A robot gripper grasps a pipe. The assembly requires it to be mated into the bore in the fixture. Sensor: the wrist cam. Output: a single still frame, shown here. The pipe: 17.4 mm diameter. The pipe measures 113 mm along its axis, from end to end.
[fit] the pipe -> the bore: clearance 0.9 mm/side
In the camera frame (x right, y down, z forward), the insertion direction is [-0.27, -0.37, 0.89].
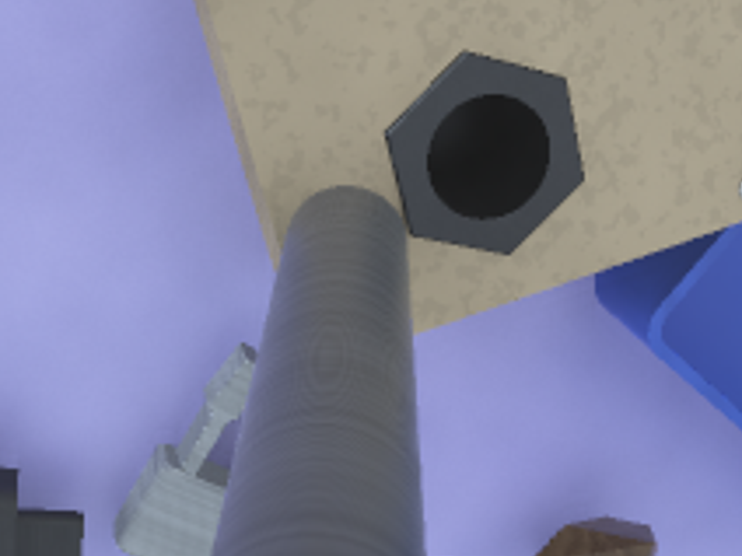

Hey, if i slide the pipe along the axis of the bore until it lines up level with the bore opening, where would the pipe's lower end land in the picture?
(343,238)

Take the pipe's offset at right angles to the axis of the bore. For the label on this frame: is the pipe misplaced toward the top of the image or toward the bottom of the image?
Bottom

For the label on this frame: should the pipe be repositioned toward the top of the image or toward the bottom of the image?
Top

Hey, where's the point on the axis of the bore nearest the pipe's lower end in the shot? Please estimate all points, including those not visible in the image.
(495,161)

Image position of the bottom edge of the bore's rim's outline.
(488,219)

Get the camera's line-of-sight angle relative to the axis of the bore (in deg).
25°

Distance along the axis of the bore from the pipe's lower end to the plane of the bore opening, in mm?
2 mm

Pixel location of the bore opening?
(489,157)

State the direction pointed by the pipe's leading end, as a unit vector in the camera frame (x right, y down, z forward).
[-0.02, -0.36, 0.93]

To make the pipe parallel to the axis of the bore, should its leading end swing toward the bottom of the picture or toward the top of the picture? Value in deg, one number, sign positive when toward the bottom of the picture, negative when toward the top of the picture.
-1

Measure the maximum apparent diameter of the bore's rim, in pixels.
130 px

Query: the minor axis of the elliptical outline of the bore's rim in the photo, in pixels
117 px

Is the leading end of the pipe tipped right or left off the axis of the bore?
Right

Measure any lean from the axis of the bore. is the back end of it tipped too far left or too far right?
left

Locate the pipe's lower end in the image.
(346,243)
